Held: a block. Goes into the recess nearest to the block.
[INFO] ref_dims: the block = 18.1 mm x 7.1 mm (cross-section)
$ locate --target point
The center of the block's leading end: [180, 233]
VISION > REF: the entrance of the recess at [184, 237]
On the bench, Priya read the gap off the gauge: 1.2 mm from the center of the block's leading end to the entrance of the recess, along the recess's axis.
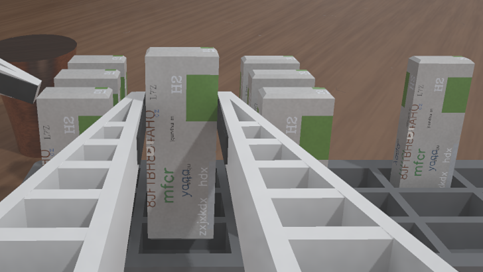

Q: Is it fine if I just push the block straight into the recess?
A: Yes. It's lined up and straight, so push it straight in.
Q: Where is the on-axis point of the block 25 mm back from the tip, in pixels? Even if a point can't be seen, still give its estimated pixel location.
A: [181, 153]
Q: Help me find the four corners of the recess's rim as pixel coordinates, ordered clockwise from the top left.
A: [142, 222], [226, 222], [231, 253], [138, 253]
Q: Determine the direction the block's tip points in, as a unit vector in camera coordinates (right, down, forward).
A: [-0.01, 0.96, 0.29]
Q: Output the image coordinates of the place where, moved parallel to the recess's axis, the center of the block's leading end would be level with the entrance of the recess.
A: [180, 237]
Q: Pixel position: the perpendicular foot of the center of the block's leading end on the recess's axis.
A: [184, 233]
